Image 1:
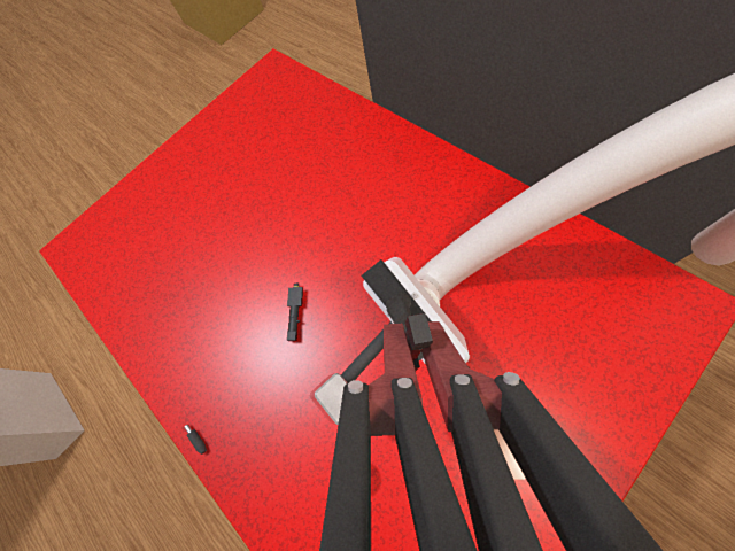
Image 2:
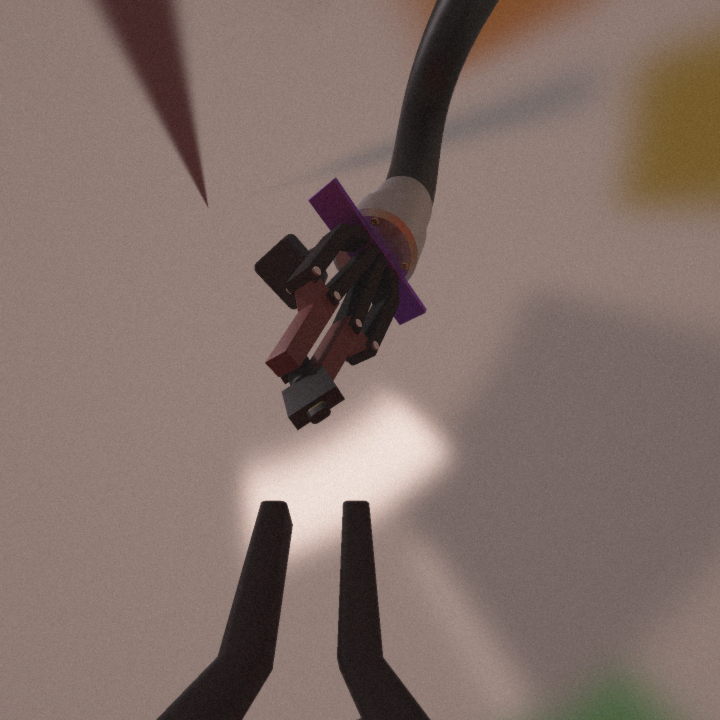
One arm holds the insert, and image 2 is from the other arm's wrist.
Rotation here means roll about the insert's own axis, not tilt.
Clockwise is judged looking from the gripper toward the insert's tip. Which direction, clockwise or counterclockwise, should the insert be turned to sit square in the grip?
Clockwise
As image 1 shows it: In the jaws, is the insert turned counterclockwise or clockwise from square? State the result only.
Counterclockwise
